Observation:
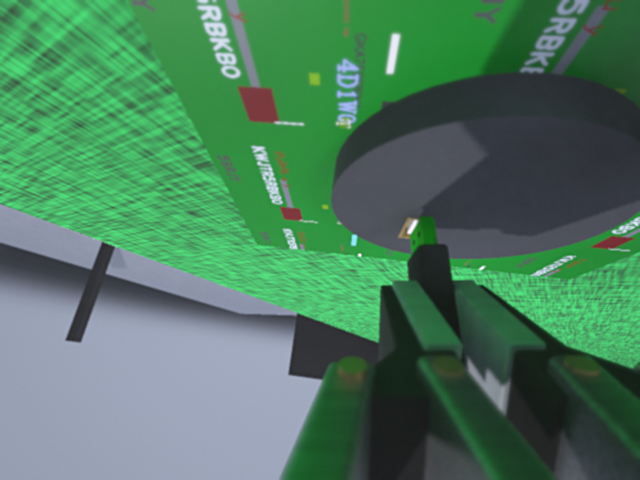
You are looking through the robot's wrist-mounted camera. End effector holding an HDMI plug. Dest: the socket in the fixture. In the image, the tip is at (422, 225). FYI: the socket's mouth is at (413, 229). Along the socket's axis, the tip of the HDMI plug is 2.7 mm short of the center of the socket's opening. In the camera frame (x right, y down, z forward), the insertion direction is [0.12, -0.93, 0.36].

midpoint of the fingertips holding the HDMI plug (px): (429, 324)
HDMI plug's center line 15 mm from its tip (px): (428, 273)
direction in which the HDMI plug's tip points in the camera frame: [0.00, -0.93, 0.36]
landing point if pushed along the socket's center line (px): (422, 217)
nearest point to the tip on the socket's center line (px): (412, 236)

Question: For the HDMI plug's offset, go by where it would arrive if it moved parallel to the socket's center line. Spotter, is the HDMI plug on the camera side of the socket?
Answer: Yes

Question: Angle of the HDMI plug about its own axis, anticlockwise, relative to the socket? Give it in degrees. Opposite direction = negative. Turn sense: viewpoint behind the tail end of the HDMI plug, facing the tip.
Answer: 0.0
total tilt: 7.3 degrees
